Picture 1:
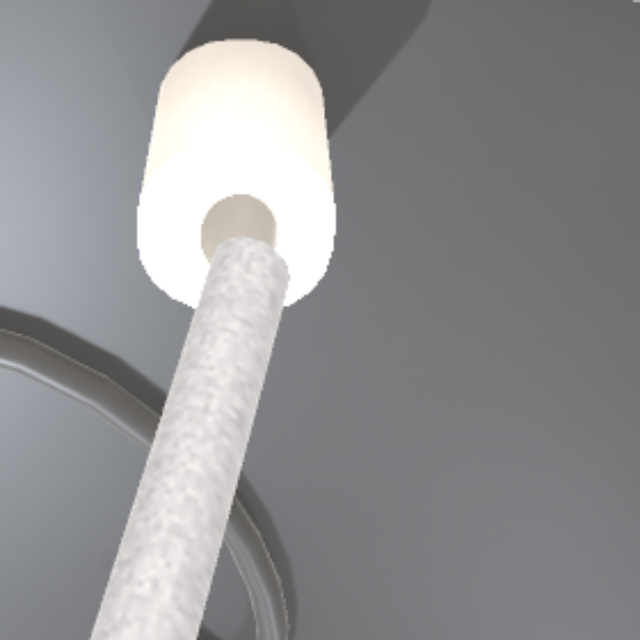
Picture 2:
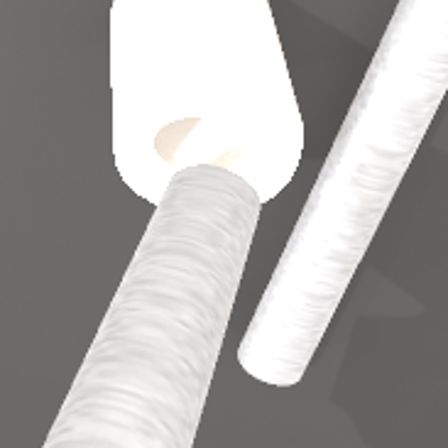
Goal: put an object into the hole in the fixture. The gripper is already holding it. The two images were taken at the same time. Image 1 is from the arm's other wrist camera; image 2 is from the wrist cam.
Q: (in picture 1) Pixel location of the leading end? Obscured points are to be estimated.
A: (252, 265)

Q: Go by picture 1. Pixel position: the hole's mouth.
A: (238, 238)

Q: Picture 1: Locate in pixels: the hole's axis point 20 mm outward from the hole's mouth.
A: (235, 338)

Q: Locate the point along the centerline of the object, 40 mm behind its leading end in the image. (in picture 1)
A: (162, 576)

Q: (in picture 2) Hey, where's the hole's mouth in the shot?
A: (200, 147)

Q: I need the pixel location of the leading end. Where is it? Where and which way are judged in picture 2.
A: (214, 195)

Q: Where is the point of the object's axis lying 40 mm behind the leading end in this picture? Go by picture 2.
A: (146, 373)

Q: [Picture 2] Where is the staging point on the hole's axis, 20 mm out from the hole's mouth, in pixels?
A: (214, 250)

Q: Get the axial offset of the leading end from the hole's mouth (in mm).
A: 7.8 mm

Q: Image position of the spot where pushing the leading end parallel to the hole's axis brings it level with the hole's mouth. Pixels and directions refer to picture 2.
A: (208, 157)

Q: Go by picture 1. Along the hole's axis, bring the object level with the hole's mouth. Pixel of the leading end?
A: (252, 229)

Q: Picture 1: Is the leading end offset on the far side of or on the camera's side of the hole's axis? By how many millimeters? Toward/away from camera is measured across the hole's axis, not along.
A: camera's side, 1.4 mm

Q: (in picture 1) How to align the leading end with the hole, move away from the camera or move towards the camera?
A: away

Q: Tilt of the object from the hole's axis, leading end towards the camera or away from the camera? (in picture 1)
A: towards

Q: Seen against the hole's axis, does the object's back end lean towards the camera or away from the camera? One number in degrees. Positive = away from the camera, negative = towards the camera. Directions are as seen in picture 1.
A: +18

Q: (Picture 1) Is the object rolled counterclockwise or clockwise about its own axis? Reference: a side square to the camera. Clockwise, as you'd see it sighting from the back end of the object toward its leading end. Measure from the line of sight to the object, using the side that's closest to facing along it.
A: counterclockwise

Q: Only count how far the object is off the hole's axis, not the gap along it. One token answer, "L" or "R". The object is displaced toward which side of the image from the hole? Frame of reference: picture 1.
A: R

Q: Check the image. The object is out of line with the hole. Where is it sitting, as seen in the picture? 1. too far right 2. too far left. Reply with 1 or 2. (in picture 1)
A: 1

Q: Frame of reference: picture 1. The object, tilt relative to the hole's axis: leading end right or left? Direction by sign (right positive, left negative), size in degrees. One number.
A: +12

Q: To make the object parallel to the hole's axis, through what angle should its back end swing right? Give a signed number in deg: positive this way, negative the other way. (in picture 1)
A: +12
